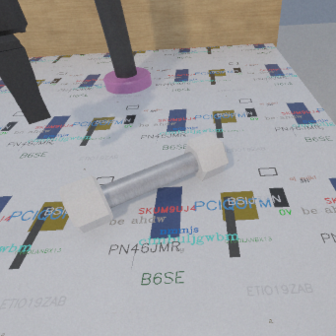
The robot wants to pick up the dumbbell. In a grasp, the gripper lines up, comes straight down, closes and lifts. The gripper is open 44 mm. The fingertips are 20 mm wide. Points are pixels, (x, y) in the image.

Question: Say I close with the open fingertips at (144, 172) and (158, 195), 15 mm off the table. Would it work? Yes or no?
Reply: Yes
